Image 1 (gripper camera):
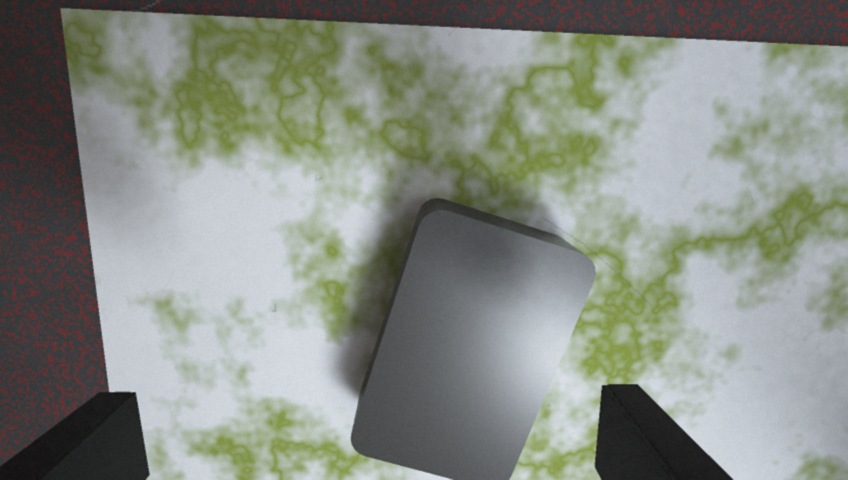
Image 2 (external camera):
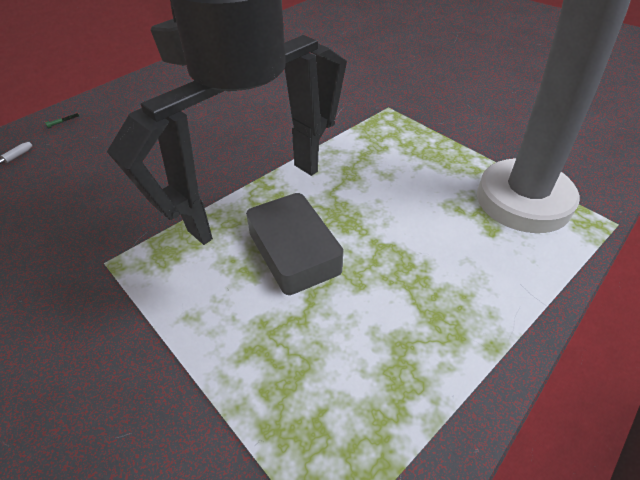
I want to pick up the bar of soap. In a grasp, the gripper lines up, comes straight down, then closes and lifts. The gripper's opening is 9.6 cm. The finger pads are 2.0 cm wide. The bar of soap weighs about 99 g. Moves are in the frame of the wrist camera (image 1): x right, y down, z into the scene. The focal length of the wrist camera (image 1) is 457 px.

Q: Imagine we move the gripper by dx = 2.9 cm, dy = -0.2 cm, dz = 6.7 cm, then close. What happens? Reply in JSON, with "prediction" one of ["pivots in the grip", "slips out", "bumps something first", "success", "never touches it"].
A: {"prediction": "success"}
